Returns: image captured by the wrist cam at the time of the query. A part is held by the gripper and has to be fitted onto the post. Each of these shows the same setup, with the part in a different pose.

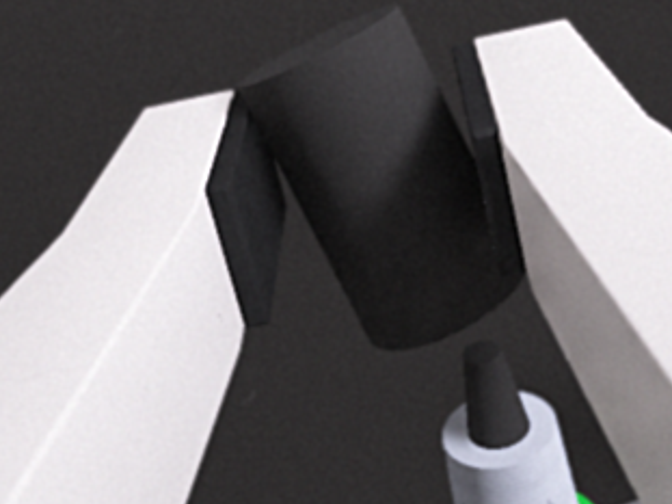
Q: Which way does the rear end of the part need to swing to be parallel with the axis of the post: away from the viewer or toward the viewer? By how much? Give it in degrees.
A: 11.0° toward
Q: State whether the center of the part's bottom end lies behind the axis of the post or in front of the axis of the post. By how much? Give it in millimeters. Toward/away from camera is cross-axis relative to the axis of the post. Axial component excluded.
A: 1.4 mm behind
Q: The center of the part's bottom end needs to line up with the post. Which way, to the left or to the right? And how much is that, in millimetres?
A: 2.2 mm right
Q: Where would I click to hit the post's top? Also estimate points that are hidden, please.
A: x=481, y=351
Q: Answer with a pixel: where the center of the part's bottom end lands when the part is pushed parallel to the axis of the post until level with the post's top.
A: x=459, y=348

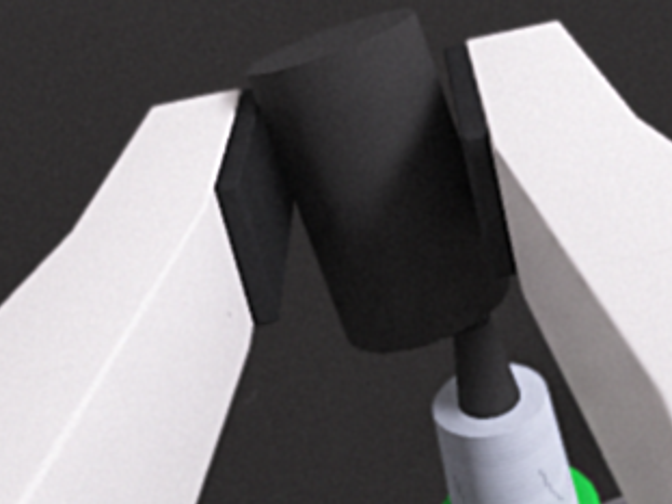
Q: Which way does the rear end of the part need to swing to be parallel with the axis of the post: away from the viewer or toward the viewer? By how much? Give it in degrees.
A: 8.5° toward
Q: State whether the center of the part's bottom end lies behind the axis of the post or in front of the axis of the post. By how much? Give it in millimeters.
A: 1.3 mm behind
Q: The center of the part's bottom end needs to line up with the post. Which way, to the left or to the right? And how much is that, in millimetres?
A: 3.9 mm right
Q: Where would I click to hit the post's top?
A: x=470, y=320
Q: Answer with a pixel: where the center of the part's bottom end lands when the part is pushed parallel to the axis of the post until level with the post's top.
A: x=432, y=322

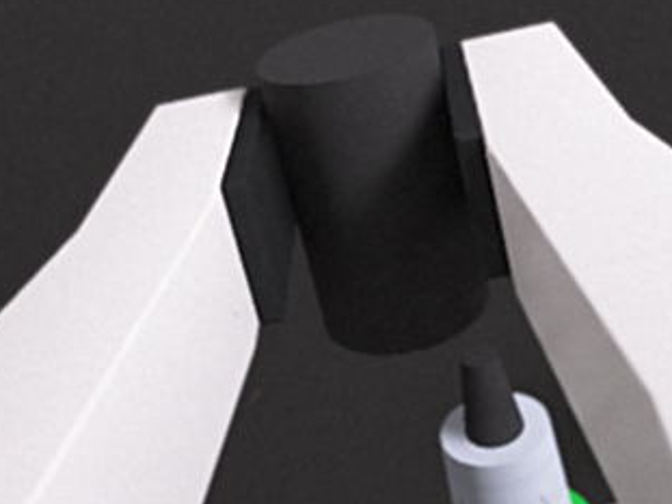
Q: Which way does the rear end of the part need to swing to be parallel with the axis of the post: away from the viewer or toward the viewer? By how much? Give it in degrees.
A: 0.0°
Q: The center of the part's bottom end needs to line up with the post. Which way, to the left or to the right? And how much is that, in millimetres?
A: 6.3 mm right
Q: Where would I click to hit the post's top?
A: x=478, y=355
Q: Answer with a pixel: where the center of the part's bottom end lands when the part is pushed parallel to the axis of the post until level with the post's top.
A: x=422, y=367

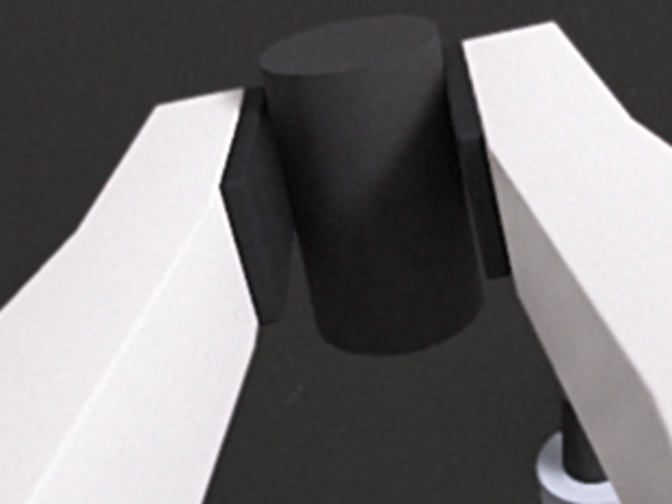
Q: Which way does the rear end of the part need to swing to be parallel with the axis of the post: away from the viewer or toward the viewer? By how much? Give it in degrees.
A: 4.5° toward
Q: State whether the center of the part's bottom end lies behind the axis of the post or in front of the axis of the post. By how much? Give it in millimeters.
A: 3.9 mm behind
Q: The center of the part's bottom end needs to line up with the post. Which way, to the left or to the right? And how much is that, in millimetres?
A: 16.8 mm right
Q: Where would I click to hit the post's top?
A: x=579, y=389
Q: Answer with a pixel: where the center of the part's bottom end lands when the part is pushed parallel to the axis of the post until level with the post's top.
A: x=422, y=398
